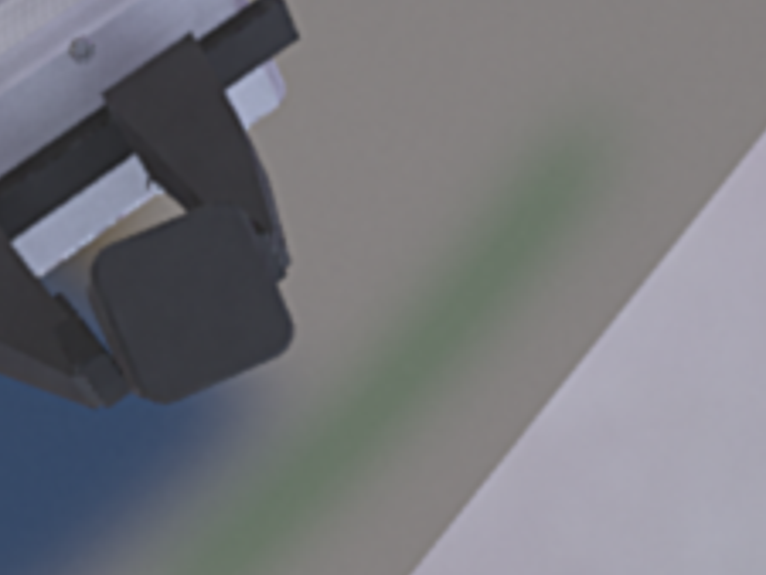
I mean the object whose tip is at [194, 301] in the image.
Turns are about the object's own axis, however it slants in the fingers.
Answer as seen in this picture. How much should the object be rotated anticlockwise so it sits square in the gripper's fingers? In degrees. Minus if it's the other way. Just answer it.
+13
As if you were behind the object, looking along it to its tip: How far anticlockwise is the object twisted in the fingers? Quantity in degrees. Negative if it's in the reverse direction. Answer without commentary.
+13
